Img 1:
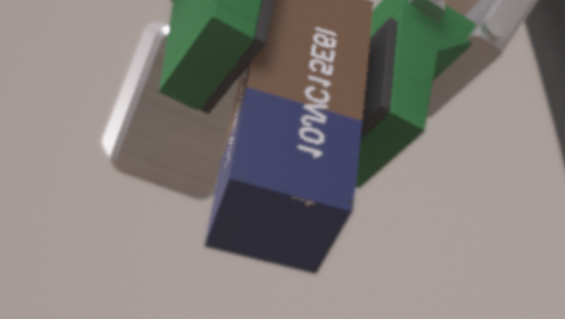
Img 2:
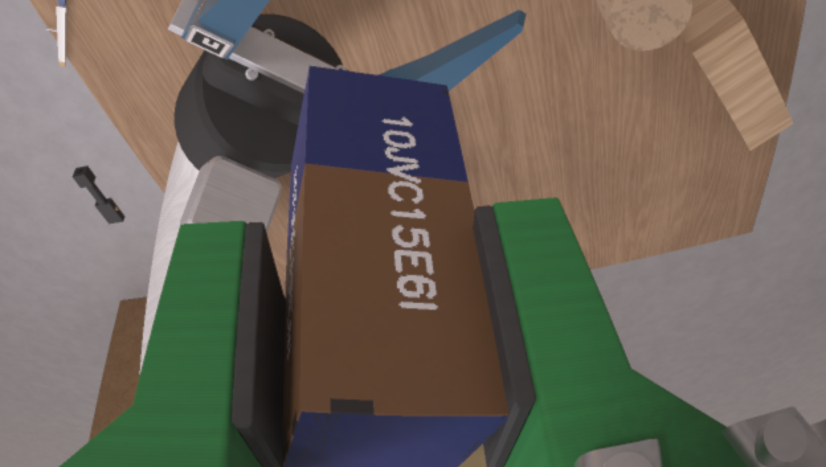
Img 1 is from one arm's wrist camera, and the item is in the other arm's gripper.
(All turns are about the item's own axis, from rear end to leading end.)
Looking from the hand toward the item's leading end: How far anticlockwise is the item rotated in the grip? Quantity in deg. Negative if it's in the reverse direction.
-15
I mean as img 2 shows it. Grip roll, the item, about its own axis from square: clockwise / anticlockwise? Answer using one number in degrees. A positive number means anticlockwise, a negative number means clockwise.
-15
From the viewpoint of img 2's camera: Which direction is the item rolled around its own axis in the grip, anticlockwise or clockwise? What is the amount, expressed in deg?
Clockwise, 15 degrees
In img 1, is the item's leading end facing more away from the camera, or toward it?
Toward
